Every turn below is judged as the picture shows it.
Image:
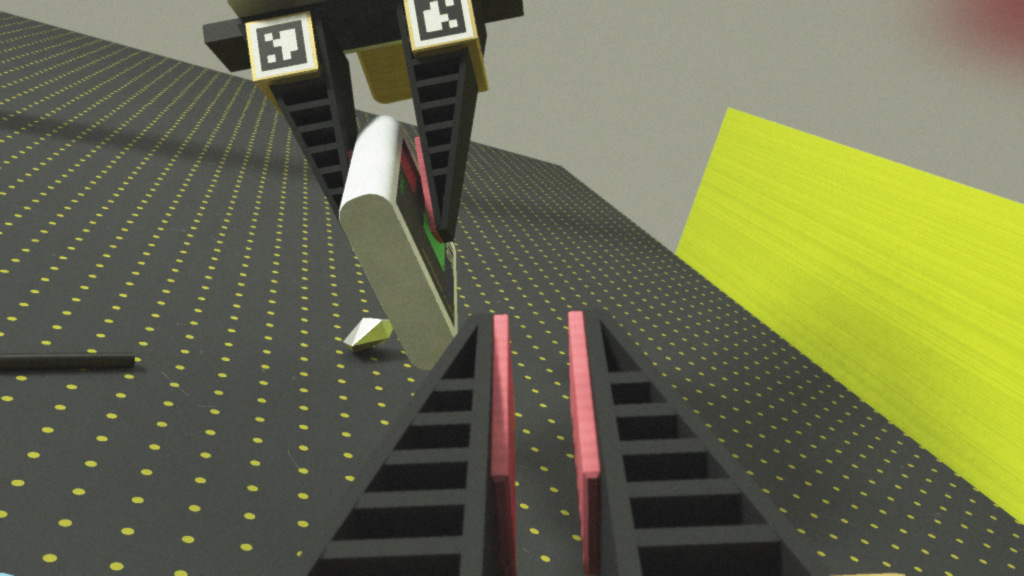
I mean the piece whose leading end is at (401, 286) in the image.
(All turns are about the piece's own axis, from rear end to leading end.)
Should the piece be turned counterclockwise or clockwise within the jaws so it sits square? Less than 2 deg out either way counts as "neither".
clockwise
